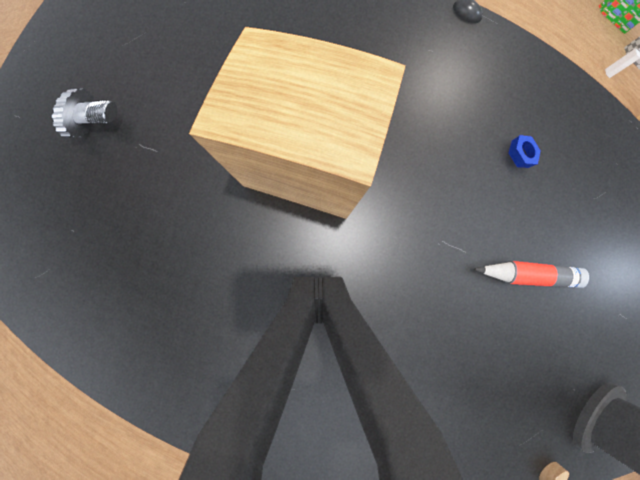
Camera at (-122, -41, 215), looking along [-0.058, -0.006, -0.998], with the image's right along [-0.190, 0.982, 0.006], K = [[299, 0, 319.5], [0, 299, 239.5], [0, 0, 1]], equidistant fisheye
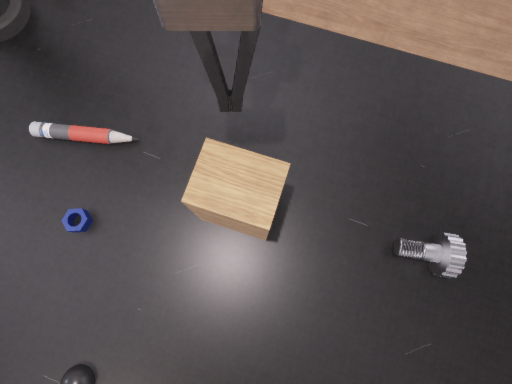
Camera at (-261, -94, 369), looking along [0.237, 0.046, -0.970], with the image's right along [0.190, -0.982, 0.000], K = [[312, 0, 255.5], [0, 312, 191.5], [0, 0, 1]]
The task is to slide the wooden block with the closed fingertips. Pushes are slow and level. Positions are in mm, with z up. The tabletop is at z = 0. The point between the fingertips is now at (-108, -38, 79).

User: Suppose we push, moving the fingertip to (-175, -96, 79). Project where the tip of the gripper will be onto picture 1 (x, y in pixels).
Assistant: (231, 131)

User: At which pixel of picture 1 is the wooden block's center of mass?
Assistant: (304, 136)

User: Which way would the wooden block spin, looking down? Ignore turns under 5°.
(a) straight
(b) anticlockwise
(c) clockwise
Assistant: c

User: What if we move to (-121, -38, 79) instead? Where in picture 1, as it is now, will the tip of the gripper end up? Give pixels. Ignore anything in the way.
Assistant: (324, 259)

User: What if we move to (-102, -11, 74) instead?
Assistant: (371, 309)

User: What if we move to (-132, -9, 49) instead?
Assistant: (377, 250)

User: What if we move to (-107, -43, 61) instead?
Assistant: (307, 285)
